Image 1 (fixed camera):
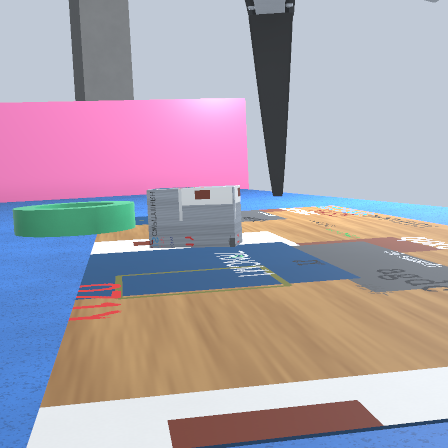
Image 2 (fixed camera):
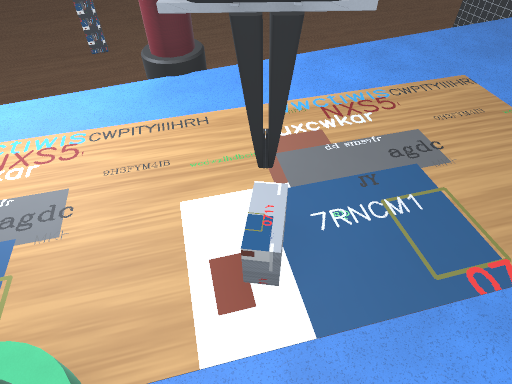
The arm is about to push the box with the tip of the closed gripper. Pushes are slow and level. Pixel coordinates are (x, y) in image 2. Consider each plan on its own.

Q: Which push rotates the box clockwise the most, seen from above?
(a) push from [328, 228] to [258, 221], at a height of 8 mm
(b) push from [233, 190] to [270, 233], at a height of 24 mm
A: (b)

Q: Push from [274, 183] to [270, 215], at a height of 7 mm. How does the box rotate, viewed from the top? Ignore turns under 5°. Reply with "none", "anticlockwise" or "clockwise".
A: none

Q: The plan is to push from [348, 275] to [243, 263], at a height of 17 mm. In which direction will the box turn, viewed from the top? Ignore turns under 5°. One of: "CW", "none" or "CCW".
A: CW

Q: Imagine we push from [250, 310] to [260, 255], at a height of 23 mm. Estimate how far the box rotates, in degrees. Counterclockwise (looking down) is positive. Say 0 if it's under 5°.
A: 0

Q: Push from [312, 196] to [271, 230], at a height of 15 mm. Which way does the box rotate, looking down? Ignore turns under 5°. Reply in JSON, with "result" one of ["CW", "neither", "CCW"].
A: {"result": "CCW"}

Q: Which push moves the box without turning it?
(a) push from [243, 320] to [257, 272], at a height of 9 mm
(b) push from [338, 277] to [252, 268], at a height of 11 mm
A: (a)
